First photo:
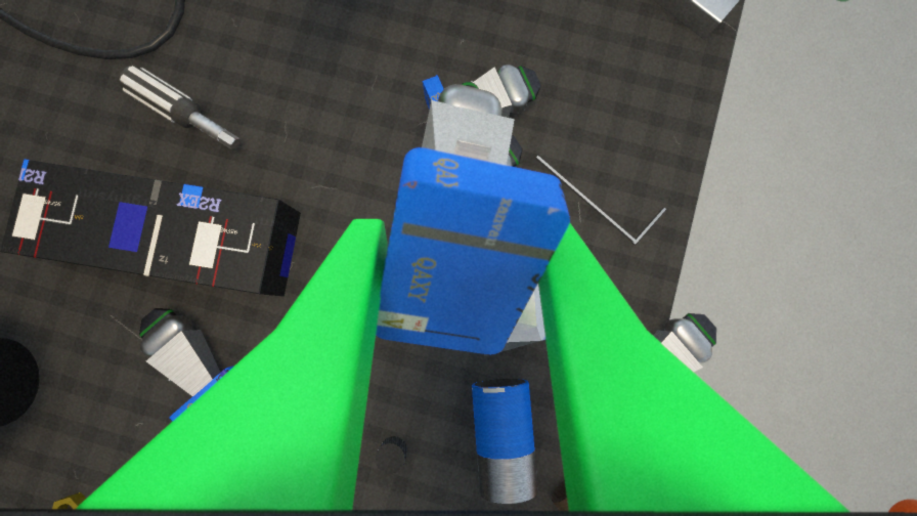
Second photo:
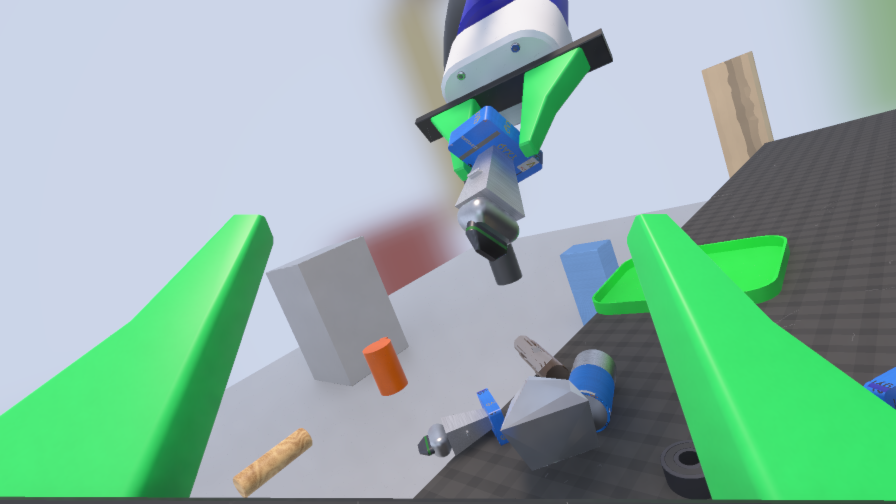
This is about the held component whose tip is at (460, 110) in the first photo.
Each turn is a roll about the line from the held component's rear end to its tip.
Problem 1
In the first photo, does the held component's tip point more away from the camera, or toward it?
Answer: Away

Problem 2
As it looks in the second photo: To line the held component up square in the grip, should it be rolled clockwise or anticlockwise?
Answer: Clockwise

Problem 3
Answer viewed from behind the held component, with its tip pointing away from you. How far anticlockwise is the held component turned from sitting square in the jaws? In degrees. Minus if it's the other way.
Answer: -13.7
